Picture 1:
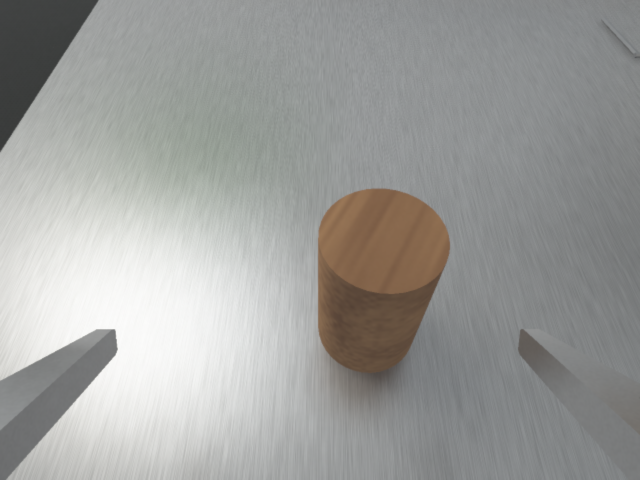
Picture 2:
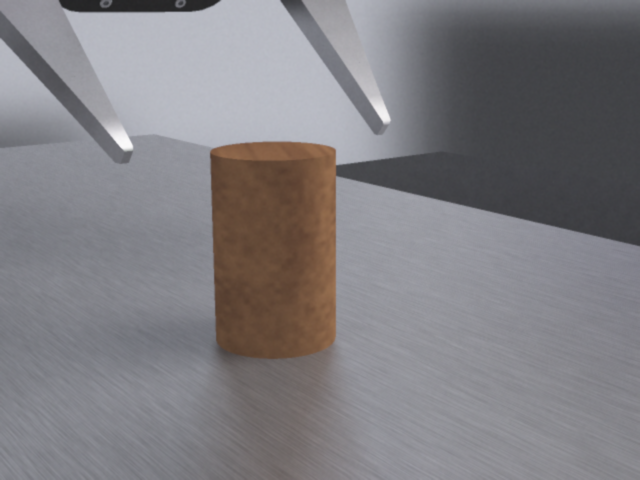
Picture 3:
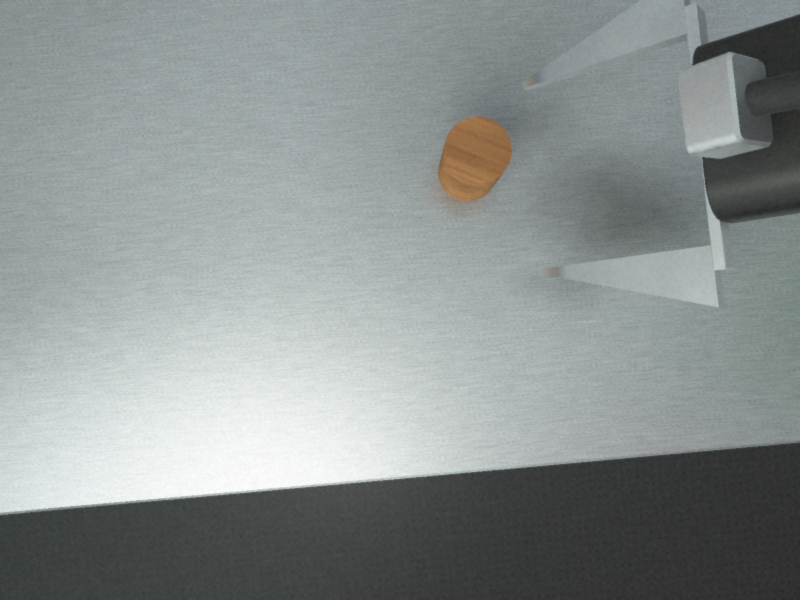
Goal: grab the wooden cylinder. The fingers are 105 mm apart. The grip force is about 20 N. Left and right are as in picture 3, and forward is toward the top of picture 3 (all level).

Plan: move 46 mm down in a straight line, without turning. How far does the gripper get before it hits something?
All the way
